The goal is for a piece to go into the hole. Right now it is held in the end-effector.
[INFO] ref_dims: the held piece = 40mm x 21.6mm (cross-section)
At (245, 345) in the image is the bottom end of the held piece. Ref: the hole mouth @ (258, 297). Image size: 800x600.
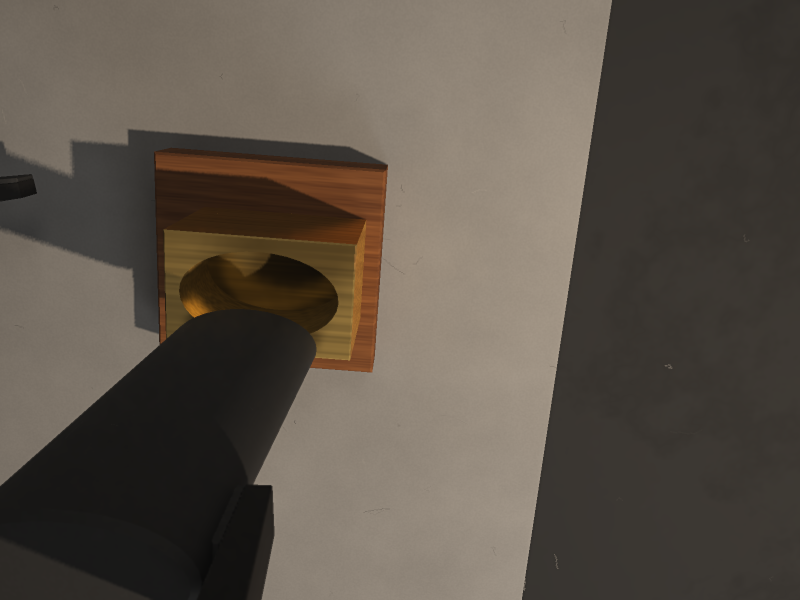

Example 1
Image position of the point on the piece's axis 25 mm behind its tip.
(217, 380)
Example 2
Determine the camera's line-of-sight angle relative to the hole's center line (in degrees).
21
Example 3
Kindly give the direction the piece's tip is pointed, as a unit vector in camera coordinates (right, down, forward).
[0.06, -0.29, 0.96]
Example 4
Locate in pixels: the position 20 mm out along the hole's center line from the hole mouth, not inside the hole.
(241, 320)
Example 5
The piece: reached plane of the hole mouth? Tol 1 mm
yes
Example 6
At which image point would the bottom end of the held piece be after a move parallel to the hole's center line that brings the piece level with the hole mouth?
(246, 343)
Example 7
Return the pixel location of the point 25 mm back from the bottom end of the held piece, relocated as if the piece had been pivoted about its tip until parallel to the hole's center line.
(221, 381)
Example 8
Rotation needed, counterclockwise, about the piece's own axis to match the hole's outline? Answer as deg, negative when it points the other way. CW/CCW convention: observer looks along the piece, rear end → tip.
-3
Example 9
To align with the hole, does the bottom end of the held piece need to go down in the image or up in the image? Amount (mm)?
13.6 mm up
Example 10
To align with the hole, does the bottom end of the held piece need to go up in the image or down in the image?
up
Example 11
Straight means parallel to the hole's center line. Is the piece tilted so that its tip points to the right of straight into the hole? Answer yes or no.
yes
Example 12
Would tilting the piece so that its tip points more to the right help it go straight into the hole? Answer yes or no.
no
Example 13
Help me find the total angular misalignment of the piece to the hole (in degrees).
2
